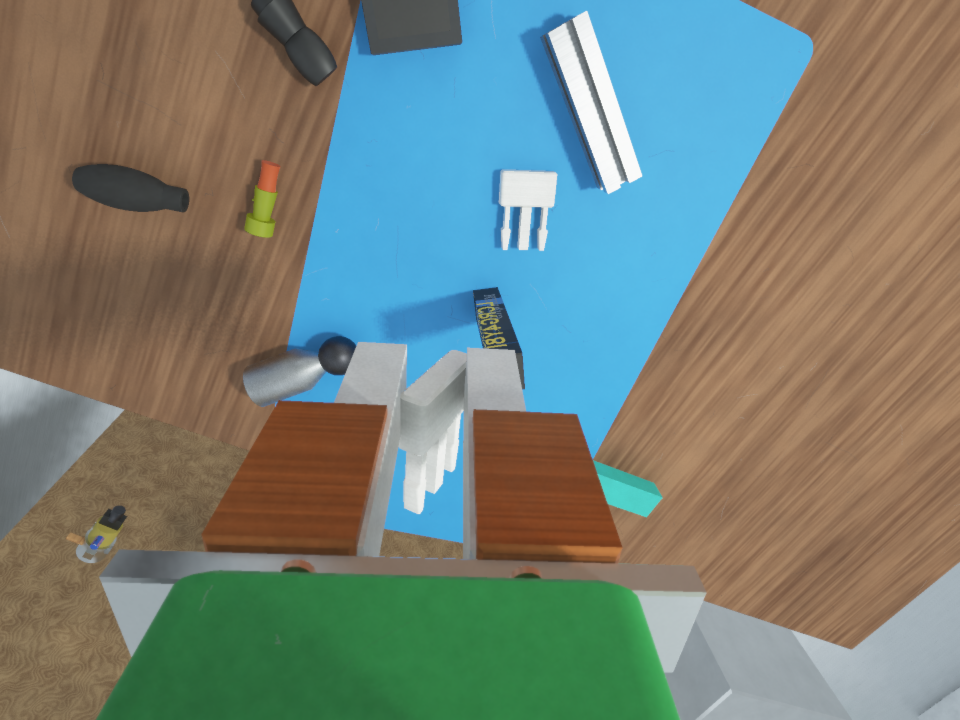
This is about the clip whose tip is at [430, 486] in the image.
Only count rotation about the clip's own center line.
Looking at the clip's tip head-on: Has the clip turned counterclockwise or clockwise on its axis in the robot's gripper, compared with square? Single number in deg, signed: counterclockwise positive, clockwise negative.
26

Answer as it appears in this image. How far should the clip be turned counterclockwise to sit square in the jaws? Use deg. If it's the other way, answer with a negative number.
26

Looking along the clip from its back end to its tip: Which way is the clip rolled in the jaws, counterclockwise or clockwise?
clockwise
